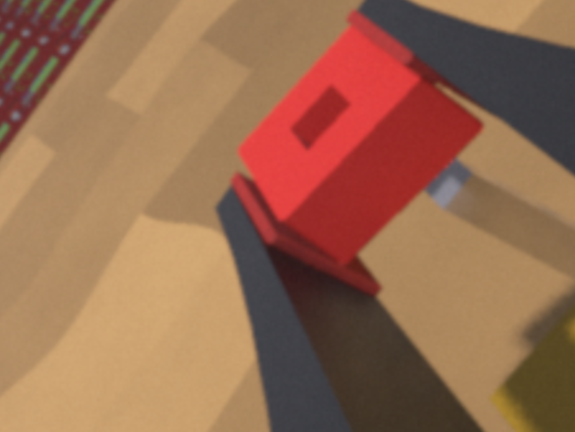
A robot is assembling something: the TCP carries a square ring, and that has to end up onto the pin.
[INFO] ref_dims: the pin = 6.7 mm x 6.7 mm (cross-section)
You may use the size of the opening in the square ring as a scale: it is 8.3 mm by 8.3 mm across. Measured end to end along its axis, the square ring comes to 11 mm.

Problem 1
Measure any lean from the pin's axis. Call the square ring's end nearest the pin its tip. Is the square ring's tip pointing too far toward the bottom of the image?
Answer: Yes
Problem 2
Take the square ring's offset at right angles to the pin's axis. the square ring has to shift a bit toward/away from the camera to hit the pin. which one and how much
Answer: away, 8.3 mm
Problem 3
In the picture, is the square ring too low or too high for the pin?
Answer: It's too low in the picture.
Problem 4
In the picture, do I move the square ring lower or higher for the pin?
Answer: Move it higher in the picture.
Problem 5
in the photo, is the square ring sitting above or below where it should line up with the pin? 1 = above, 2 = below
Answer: 2
